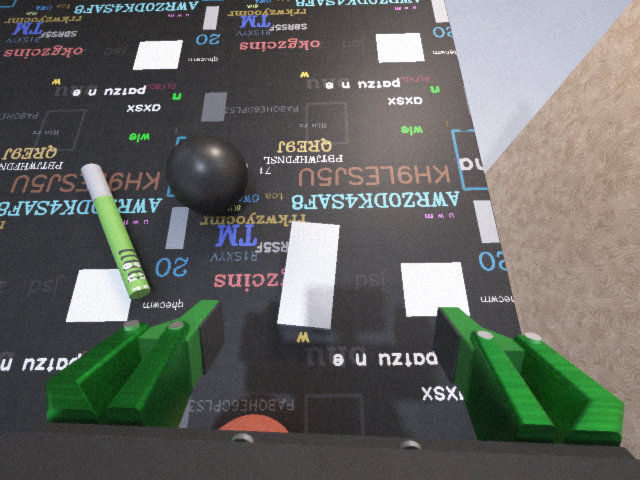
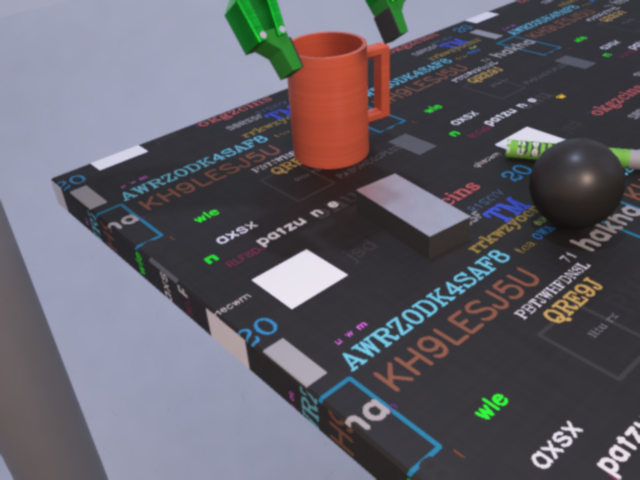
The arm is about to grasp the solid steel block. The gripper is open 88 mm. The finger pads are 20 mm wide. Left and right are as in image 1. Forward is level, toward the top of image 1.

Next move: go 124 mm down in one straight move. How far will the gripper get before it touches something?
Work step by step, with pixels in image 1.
Path of the gripper's tip: (328, 325) to (327, 340)
Height above the table: 126 mm to 2 mm
After 79 mm, the body of the gripper hits the mug at (203, 453).
Answer: About 79 mm
